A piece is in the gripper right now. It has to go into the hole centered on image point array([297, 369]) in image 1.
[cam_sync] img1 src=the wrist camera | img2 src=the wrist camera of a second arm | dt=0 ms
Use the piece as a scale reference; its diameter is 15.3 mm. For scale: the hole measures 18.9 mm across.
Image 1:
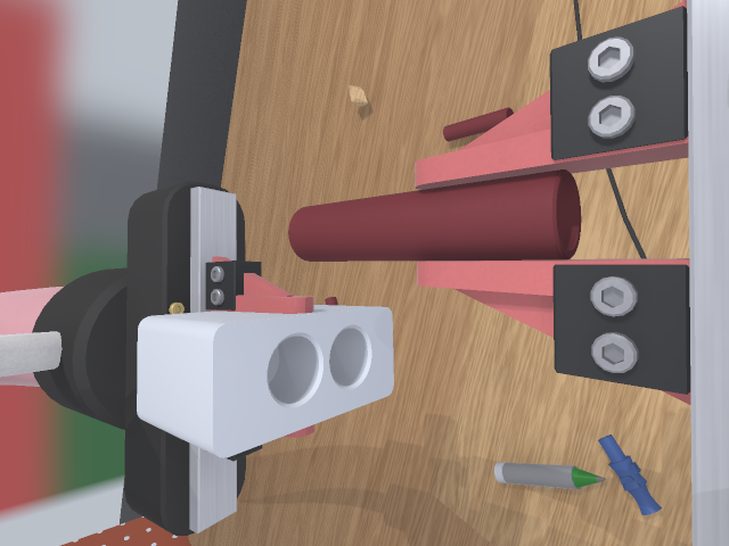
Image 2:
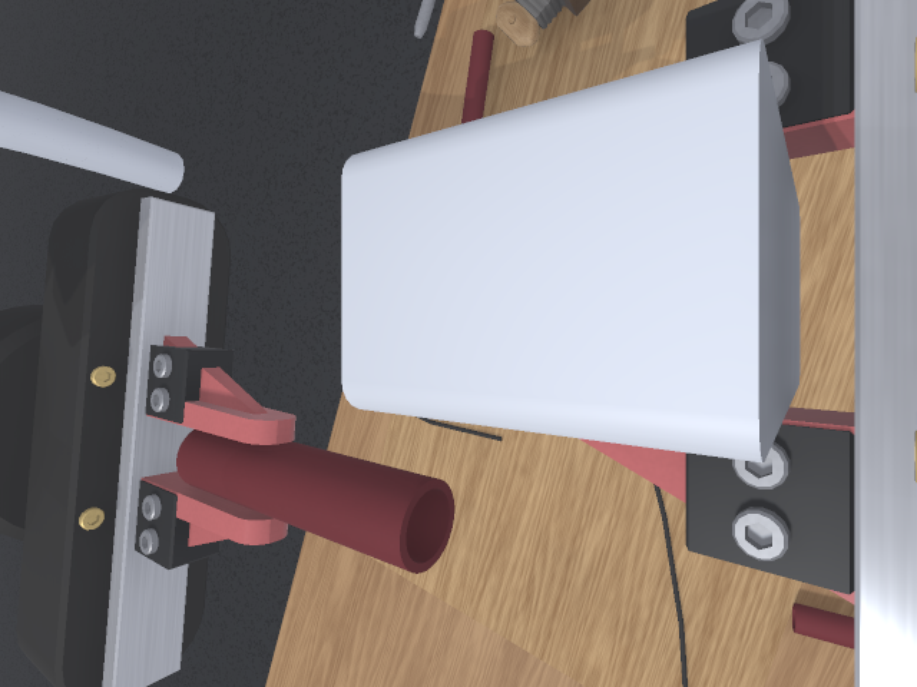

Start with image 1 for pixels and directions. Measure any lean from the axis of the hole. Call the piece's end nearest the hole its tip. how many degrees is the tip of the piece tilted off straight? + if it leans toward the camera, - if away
-2°
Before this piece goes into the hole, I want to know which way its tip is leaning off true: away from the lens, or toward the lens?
Away from the lens
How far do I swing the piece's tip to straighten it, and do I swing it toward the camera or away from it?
2°, toward the camera
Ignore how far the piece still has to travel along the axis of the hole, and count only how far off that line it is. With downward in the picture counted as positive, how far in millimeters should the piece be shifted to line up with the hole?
+38.1 mm
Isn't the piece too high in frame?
Yes
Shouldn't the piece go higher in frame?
No
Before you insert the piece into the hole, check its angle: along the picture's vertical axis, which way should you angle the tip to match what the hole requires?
Down
